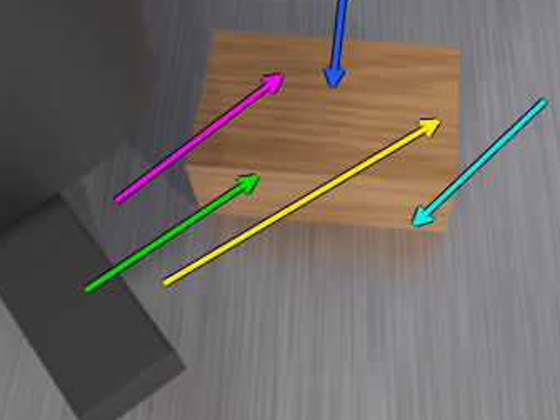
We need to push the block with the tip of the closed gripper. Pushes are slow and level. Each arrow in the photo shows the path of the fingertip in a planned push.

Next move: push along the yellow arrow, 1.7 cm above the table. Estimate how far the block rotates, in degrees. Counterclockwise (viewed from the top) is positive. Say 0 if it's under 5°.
30
